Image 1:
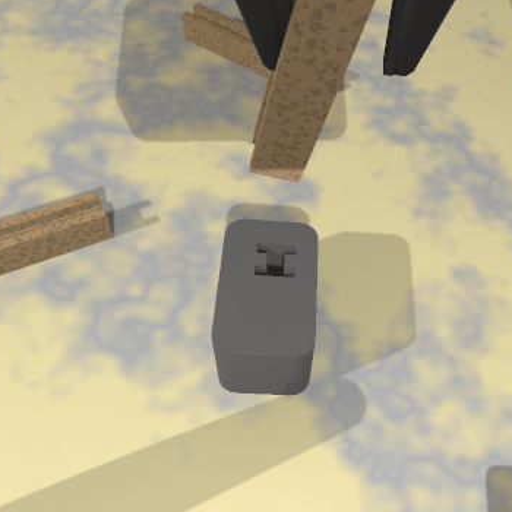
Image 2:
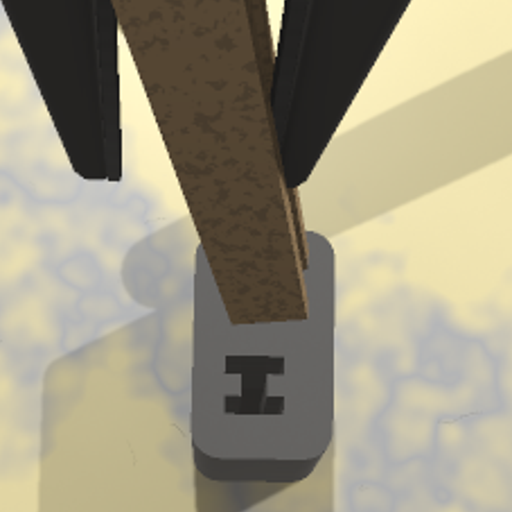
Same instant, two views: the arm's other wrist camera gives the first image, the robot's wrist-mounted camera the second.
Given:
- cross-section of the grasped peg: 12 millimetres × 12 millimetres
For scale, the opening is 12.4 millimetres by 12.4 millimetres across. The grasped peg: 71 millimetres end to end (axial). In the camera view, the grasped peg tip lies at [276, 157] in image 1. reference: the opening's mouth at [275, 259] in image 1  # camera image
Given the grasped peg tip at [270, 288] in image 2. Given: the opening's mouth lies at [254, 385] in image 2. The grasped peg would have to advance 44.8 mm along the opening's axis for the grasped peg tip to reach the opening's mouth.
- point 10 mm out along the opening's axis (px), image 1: [275, 239]
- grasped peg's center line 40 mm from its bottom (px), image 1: [321, 21]
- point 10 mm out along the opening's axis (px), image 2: [256, 370]
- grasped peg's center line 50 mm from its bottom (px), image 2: [206, 47]
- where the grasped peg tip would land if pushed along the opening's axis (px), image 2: [255, 371]
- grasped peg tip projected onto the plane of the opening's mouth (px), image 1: [274, 267]
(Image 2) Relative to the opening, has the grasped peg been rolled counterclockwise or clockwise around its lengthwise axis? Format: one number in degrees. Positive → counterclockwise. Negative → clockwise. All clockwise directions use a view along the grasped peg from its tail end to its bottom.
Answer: 0.0
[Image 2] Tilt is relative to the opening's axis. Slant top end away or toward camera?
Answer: toward
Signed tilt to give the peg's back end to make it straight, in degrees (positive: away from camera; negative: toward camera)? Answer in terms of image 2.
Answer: -5.9°
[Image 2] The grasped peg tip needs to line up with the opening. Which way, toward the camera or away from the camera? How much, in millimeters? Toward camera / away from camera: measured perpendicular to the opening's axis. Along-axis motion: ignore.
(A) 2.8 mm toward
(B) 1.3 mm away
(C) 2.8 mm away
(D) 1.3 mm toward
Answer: A
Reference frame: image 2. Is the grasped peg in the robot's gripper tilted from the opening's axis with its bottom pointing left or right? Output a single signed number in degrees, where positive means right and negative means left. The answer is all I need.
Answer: 12.9
